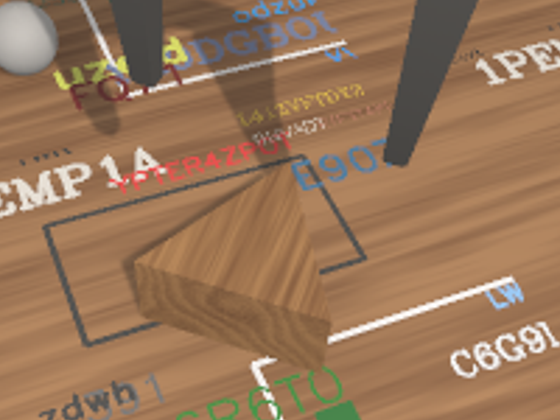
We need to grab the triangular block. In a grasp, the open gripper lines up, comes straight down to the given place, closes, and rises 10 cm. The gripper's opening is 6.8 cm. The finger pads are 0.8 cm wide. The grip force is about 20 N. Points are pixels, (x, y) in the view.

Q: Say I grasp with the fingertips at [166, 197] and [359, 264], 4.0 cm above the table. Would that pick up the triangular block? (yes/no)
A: no
